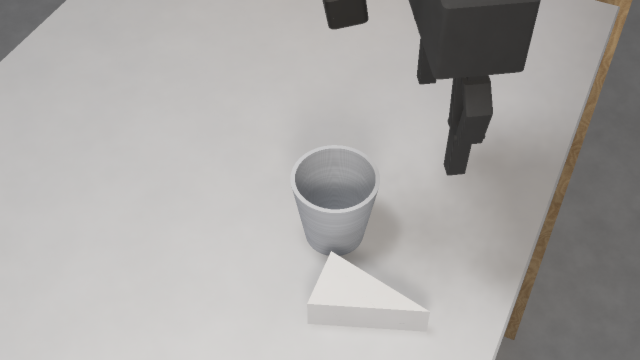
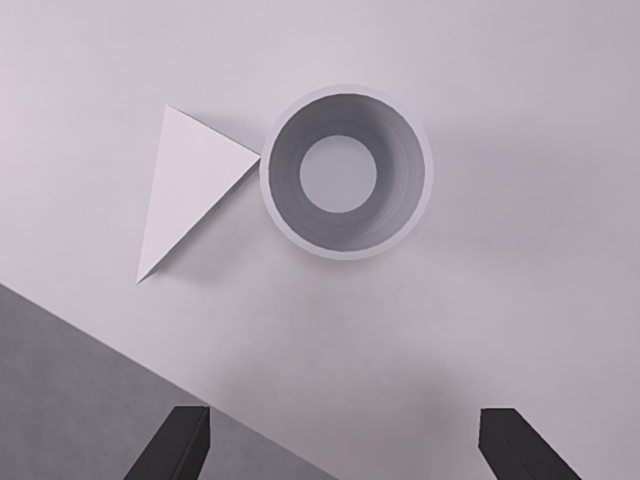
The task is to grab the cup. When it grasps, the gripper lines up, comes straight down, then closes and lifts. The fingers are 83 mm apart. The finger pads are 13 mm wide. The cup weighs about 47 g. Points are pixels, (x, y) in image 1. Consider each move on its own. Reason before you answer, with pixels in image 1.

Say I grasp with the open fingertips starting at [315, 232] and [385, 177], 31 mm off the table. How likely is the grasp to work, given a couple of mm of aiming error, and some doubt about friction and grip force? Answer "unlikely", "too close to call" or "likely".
Way in: a finger hits the cup at [320, 207].
Answer: unlikely

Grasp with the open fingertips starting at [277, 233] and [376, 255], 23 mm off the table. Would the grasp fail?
Way in: clear.
The fingers overlap it by 48 mm from their tips.
They meet a corner or a slope.
That's too steep for friction to hold.
Answer: Yes.

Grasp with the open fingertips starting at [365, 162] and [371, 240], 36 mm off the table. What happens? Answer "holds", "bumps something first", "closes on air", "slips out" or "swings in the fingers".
Way in: clear.
The fingers overlap it by 35 mm from their tips.
They meet a corner or a slope.
That's too steep for friction to hold.
Answer: slips out

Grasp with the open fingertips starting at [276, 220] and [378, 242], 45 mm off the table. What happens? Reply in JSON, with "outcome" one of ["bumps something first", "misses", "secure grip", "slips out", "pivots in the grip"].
Way in: clear.
The fingers overlap it by 26 mm from their tips.
They meet a corner or a slope.
That's too steep for friction to hold.
Answer: {"outcome": "slips out"}

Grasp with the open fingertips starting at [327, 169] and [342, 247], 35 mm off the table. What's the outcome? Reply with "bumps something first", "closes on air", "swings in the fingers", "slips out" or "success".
Way in: clear.
The fingers overlap it by 37 mm from their tips.
Width at the pads: 69 mm
Once gripped, the pads press on it head-on.
Weight: about 47 g
Center of mass: [334, 208], 0 mm horizontally from the middle of where it's gripped
The pads can hold that.
Answer: success

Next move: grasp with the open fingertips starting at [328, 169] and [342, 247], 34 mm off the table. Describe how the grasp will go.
Way in: clear.
The fingers overlap it by 37 mm from their tips.
Width at the pads: 70 mm
Once gripped, the pads press on it head-on.
Weight: about 47 g
Center of mass: [334, 208], 1 mm horizontally from the middle of where it's gripped
The pads can hold that.
Answer: It's held firmly, and lifts cleanly.
